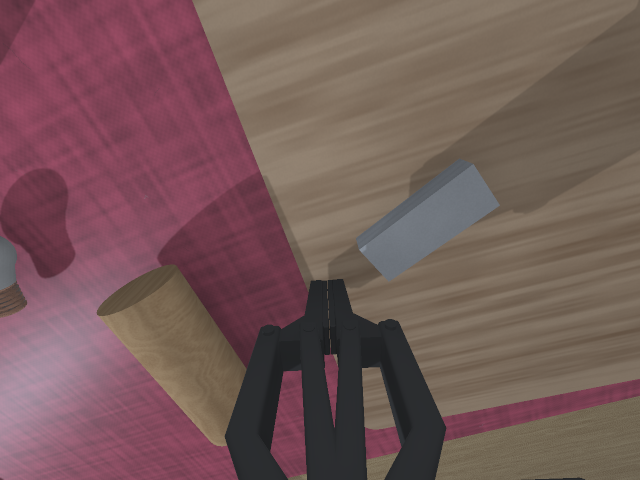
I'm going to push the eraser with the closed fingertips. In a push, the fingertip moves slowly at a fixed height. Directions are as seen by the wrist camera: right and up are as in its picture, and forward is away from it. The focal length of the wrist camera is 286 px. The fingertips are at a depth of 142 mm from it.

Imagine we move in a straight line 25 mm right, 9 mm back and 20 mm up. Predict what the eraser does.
It slides along with almost no turn.
